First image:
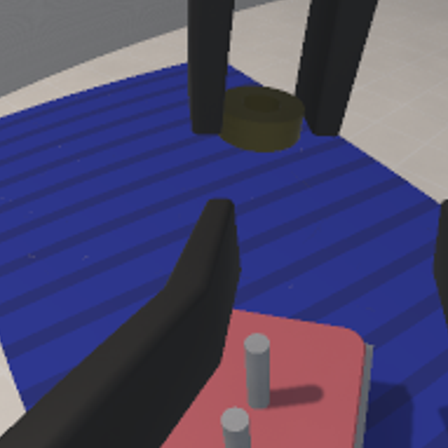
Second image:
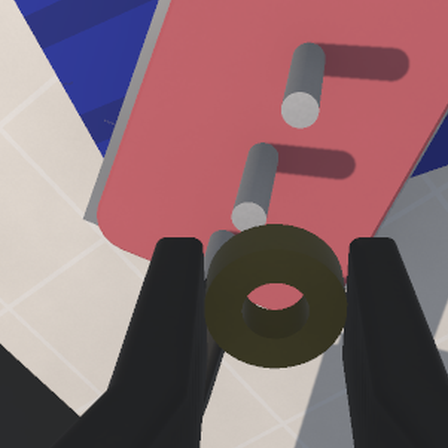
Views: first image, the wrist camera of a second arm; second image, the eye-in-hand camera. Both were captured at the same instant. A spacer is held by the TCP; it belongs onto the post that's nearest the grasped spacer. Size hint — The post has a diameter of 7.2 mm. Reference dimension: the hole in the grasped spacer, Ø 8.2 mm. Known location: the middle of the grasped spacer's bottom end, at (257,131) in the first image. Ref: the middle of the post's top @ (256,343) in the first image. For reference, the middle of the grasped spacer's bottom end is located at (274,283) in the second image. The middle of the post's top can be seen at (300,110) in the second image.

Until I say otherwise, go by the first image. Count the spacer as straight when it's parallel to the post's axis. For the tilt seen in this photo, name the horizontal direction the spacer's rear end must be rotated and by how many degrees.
Left, 5.6°
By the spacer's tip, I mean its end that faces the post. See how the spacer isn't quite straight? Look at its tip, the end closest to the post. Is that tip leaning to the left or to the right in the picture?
Left
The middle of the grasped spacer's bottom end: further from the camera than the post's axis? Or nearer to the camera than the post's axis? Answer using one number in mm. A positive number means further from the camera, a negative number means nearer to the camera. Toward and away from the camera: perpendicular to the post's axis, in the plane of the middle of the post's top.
2.4
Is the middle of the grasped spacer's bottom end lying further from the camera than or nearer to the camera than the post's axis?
further
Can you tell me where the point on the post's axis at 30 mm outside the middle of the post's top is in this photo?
(255,266)
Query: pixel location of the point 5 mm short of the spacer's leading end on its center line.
(260,109)
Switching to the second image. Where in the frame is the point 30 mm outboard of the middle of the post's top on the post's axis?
(288,178)
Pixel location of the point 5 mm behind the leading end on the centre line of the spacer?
(275,304)
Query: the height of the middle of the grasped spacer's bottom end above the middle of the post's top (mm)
65.9
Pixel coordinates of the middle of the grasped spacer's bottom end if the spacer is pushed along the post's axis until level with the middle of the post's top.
(305,99)
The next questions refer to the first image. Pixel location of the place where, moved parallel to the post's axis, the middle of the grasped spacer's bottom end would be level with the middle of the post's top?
(258,336)
